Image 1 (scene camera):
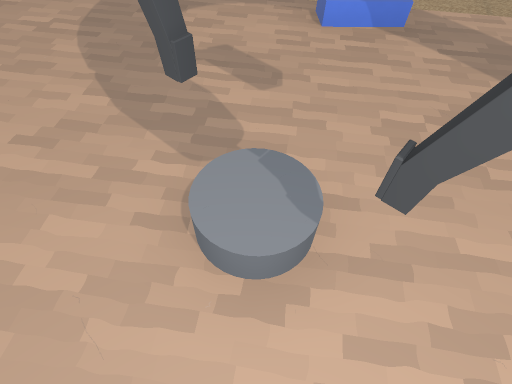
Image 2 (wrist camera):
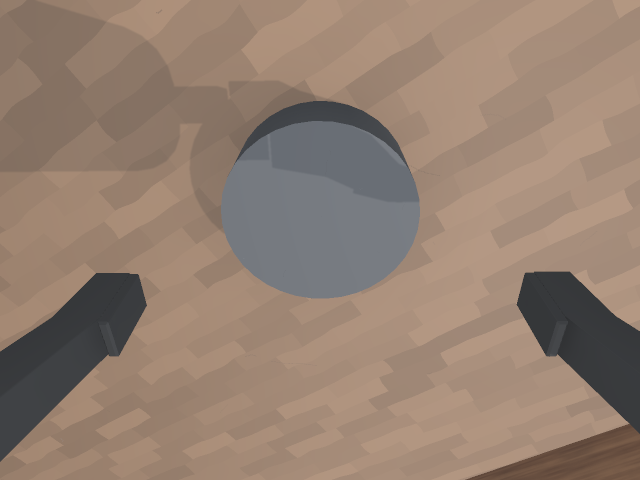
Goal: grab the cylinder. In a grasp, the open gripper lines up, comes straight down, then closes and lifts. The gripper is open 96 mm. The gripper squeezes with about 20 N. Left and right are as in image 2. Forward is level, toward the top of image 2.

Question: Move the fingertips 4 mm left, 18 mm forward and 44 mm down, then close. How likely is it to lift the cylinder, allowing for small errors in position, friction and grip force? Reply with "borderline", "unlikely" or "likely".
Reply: borderline
